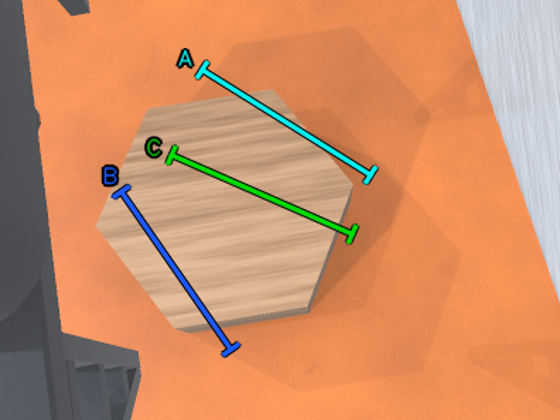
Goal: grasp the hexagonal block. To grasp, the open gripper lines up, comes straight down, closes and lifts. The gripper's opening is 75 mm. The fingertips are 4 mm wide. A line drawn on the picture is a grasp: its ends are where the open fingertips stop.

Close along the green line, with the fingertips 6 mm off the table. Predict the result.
A finger hits the hexagonal block on the way in.
